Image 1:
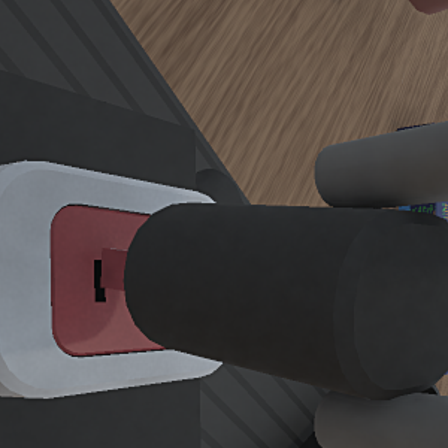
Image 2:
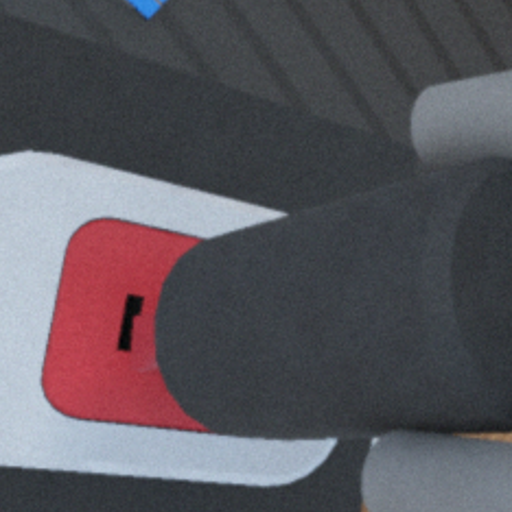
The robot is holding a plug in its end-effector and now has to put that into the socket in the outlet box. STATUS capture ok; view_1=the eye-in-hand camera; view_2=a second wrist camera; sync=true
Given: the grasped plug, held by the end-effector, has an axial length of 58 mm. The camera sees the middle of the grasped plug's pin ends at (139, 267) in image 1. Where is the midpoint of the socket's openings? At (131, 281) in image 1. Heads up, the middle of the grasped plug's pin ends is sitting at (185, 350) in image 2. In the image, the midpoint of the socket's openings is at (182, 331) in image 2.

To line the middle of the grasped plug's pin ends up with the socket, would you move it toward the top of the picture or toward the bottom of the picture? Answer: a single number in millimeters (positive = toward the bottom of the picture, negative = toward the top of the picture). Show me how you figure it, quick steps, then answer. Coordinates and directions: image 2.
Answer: Tip at (185, 350), socket at (182, 331)
Gap along the axis ≈ 2.2 mm
Pushed straight in, it lands at (179, 350)
Its miss has a component of 18.7 px toward the bottom of the picture
Scale that way ≈ 8.05 px/mm
Offset = 18.7 / 8.05 = 2.3 mm
=> -2.3
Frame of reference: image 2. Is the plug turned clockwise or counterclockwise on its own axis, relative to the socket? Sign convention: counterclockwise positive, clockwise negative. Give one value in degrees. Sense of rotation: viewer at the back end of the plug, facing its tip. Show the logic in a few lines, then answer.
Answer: Across its tip, its midline runs from (182, 376) to (187, 325)
Matched to the socket, that would run from (182, 376) to (188, 325)
So it's rolled about 2° counterclockwise
=> 2
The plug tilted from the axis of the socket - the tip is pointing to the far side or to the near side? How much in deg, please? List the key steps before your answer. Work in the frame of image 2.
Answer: Tip at (185, 350)
50 mm back along its center line: (482, 304)
If it were straight, that would be at (398, 366)
The difference has a component of 86.8 px to the far side
At about 9.79 px/mm, that's 86.8 / 9.79 = 8.9 mm
Its back end leans asin(8.9 / 50) = 10° that way, so its tip points to the near side
=> 10° to the near side
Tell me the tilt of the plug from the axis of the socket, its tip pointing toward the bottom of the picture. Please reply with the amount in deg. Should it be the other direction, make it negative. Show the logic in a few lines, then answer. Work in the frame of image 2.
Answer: Tip at (185, 350)
50 mm back along its center line: (482, 304)
If it were straight, that would be at (398, 366)
The difference has a component of 67.4 px toward the top of the picture
At about 11.7 px/mm, that's 67.4 / 11.7 = 5.8 mm
Its back end leans asin(5.8 / 50) = 7° that way, so its tip points toward the bottom of the picture
=> 7
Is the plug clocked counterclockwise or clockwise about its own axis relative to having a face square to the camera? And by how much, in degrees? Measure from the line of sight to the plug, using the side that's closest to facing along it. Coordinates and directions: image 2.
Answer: 15° clockwise
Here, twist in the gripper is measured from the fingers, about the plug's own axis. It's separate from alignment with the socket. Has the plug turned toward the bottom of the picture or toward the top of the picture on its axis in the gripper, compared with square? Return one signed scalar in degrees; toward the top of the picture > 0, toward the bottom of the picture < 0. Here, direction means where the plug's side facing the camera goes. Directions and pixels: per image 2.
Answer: -2
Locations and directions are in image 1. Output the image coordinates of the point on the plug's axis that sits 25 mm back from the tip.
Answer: (236, 281)
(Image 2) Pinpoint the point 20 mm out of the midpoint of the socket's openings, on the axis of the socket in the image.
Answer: (246, 333)
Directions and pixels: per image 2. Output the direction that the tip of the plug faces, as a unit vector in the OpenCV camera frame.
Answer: [-0.74, 0.11, 0.66]
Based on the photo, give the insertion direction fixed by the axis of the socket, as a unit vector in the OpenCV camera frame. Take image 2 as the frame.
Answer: [-0.61, 0.01, 0.80]
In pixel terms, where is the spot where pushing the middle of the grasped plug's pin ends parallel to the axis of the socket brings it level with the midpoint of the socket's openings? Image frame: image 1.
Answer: (130, 268)
